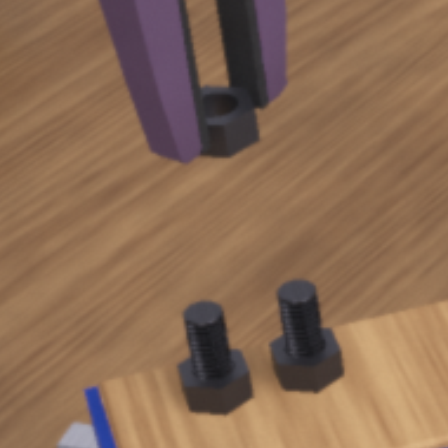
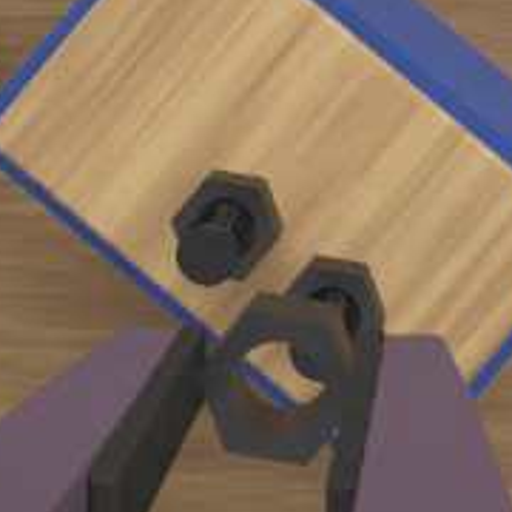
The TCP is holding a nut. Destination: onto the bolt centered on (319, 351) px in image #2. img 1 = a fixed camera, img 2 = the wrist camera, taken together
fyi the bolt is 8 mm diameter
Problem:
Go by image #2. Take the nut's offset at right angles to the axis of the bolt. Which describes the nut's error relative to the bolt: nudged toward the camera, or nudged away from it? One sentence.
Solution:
It's nudged toward the camera.
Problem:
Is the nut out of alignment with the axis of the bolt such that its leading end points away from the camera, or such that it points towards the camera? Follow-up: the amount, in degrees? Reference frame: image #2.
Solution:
0 deg
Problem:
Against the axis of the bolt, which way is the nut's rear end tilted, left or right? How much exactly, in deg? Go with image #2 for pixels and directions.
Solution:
0 deg
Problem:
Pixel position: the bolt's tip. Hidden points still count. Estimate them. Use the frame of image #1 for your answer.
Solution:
(202,311)
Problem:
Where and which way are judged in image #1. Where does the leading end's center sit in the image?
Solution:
(220,138)
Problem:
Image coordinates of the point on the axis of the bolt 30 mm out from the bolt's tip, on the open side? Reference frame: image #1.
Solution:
(177,177)
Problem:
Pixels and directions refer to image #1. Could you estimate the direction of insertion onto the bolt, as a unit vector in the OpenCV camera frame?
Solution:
[0.03, 0.76, 0.65]
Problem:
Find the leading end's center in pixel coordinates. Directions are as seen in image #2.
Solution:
(286,363)
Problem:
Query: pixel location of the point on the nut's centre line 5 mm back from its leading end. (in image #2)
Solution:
(280,381)
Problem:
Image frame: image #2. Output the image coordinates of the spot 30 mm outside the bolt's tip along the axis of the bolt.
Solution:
(290,446)
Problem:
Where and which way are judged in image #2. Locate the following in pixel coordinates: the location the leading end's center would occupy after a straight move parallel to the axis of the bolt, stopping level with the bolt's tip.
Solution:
(328,249)
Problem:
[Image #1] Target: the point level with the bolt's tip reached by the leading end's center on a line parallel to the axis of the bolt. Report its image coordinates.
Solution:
(252,332)
